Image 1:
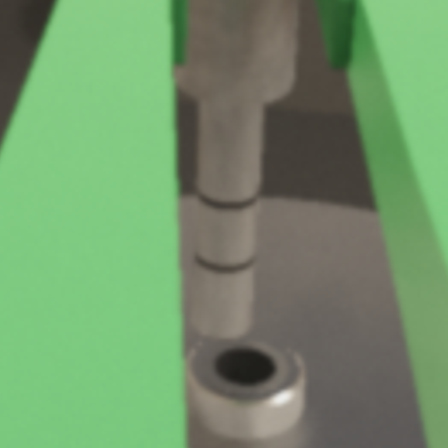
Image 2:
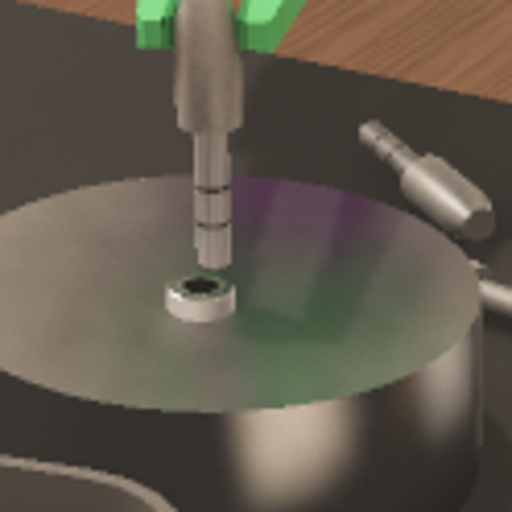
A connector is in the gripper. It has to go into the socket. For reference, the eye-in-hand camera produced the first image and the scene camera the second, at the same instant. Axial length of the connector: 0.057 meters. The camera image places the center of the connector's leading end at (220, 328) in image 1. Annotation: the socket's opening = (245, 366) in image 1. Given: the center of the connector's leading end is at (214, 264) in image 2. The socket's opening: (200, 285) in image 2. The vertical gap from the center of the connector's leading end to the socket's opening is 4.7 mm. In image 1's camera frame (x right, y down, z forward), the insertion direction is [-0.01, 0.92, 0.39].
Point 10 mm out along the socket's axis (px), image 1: (249, 288)
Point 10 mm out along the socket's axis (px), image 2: (199, 238)
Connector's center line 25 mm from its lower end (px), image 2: (210, 145)
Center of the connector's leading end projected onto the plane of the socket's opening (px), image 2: (215, 286)
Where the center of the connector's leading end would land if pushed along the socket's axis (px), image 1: (219, 365)

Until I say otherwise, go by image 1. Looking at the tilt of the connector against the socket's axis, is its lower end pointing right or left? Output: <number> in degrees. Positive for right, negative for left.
-0.3
